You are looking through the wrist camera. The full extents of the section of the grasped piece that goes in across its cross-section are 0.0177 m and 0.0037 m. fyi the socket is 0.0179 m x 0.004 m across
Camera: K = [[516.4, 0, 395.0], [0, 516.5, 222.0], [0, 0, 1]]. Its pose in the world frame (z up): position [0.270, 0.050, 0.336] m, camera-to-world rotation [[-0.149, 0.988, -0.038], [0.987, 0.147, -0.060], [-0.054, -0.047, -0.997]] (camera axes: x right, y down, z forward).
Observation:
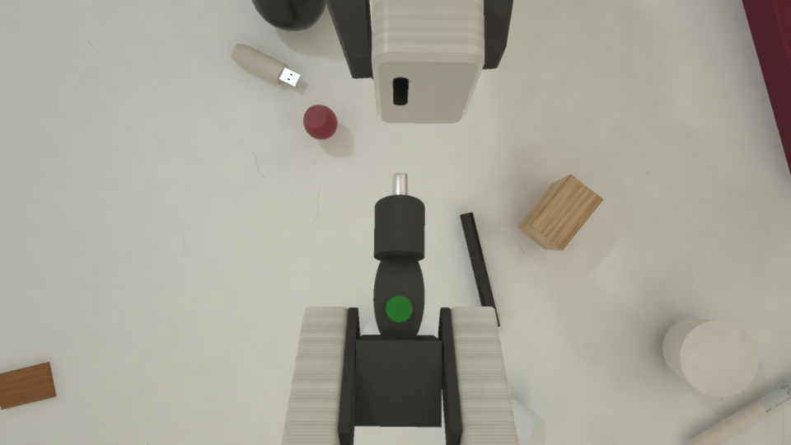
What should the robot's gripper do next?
It's lined up and straight, so push it straight in.

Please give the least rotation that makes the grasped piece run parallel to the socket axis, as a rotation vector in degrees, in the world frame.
[0, 0, 0]

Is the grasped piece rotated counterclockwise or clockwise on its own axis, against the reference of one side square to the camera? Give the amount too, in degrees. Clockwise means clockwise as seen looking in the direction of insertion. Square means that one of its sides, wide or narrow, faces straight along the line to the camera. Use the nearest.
0.4 degrees clockwise

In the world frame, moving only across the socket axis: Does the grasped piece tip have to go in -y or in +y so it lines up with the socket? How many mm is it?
0.1 mm -y

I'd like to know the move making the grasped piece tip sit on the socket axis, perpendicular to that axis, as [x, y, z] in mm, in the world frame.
[0.0, -0.1, -0.1]
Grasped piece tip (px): (399, 181)
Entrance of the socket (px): (400, 92)
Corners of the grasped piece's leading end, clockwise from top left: (392, 172), (407, 173), (406, 188), (393, 188)
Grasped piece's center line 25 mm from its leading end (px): (399, 281)
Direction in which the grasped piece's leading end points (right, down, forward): [0.01, -0.99, 0.16]

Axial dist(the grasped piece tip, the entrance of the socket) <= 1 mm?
No
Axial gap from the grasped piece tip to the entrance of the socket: 23.5 mm
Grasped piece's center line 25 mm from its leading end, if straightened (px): (398, 281)
